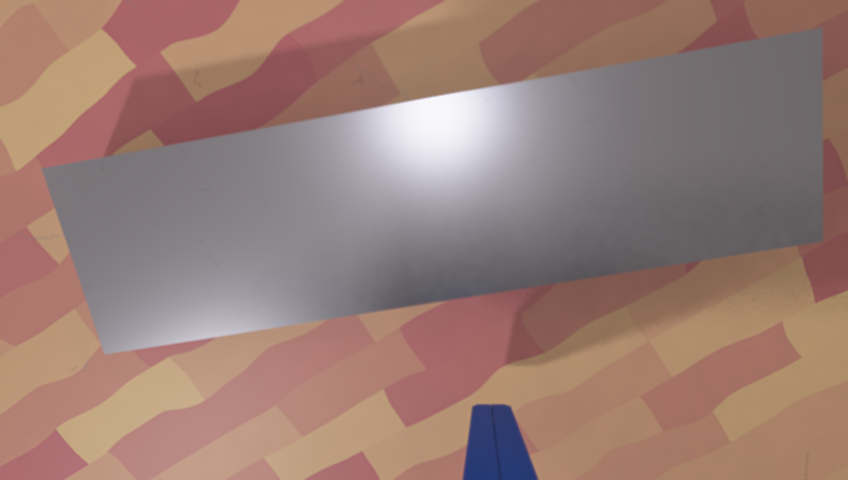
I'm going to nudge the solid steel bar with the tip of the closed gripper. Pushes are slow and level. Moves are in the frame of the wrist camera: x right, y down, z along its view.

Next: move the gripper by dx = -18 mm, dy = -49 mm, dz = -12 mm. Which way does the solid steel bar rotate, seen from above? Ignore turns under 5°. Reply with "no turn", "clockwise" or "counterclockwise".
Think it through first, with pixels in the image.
The push goes from (489, 418) to (395, 168).
In the image, it goes mostly up.
The center of mass is at (432, 196).
The push's line passes left of the center of mass.
Pushing up, left of the center of mass, turns it clockwise.
Answer: clockwise
